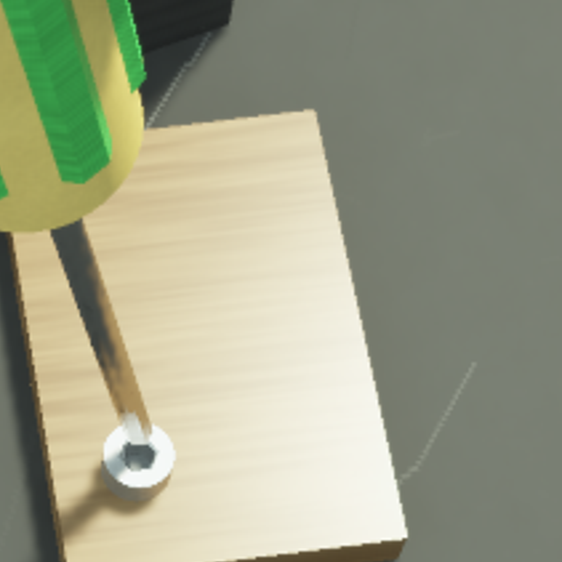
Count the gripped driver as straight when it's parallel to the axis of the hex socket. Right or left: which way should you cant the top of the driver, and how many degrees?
Right, 12 degrees
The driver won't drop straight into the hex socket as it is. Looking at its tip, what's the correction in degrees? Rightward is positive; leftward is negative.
-12°
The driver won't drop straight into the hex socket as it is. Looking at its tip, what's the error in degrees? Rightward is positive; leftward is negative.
+12°
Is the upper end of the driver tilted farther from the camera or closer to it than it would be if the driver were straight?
closer
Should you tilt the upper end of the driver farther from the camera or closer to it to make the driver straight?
farther
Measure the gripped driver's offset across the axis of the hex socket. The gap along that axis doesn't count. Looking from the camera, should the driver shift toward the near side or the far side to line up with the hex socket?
Near side
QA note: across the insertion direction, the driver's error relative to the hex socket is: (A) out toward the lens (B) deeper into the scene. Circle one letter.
B
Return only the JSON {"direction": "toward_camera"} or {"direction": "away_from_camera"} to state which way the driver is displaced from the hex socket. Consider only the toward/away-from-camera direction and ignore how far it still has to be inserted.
{"direction": "away_from_camera"}
